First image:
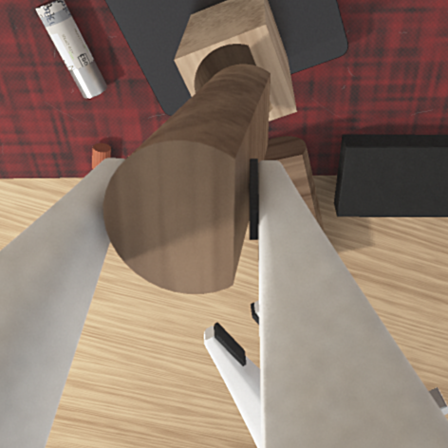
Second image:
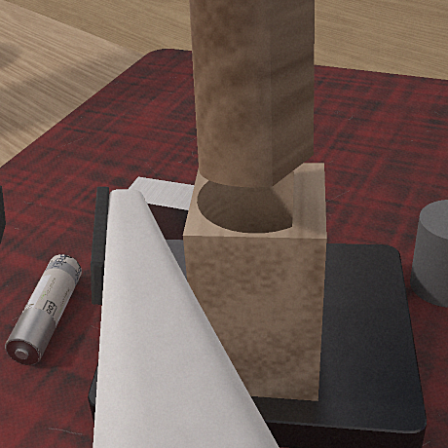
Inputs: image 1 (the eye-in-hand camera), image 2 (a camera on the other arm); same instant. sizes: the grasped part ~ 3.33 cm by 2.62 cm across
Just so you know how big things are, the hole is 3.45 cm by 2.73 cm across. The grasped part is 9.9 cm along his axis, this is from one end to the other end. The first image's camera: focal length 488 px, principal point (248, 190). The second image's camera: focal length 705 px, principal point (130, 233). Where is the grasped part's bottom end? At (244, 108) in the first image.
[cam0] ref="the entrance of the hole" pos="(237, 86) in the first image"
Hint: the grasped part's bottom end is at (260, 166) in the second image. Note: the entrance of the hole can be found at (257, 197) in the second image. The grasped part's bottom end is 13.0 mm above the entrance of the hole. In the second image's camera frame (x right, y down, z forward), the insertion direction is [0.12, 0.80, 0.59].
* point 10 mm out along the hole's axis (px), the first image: (236, 96)
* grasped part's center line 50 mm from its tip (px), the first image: (224, 148)
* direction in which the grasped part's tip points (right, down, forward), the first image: [0.11, -0.38, 0.92]
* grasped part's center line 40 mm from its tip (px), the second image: (257, 12)
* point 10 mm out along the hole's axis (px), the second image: (256, 167)
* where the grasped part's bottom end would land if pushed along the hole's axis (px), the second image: (261, 206)
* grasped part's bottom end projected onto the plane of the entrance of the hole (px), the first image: (244, 94)
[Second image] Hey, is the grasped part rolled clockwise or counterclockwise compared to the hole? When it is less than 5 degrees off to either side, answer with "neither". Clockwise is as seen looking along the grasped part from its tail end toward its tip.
clockwise
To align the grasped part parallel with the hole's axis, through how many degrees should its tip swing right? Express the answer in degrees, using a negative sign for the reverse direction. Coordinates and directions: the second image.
0
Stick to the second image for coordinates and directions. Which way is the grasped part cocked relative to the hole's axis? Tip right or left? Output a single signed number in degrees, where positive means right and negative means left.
0
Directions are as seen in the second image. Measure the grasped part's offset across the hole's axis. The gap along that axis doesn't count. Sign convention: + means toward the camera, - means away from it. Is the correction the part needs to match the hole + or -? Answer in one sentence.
The correction is -.
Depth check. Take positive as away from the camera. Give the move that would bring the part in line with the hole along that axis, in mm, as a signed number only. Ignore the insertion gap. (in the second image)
+4
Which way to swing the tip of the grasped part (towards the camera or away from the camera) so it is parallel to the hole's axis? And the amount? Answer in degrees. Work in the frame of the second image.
away, 14 degrees
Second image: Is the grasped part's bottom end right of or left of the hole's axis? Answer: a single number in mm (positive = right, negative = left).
1
